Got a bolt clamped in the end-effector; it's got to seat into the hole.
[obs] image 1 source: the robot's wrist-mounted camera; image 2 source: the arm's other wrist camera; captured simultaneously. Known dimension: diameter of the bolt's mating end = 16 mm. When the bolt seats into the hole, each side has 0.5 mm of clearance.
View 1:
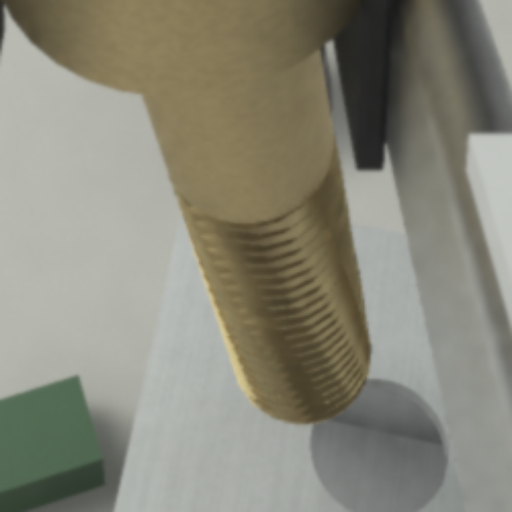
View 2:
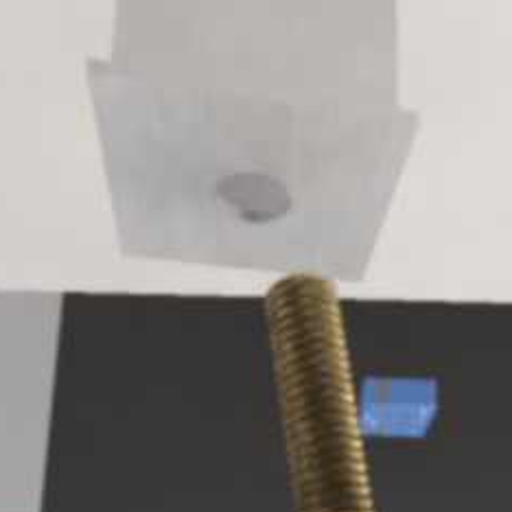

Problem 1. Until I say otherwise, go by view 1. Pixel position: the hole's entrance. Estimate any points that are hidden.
[379, 447]
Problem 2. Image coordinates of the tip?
[303, 358]
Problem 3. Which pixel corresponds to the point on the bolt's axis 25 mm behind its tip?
[280, 269]
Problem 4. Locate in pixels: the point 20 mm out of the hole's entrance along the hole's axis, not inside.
[397, 391]
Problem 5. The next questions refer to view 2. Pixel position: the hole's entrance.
[253, 198]
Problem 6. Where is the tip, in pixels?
[300, 291]
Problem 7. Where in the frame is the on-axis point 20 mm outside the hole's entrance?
[249, 280]
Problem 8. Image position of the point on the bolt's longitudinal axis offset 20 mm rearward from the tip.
[313, 375]
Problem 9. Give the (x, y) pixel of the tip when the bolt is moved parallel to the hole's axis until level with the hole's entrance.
[302, 209]
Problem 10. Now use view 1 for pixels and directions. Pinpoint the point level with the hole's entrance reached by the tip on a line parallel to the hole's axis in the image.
[292, 417]
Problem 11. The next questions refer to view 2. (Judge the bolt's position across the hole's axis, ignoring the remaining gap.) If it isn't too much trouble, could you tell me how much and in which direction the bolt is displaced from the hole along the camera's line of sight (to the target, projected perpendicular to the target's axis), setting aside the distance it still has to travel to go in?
2 mm away from the camera
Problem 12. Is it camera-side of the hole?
No.
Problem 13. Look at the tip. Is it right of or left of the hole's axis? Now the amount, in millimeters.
Right, 11 mm
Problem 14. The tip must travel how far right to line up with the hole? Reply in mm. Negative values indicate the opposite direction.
-11
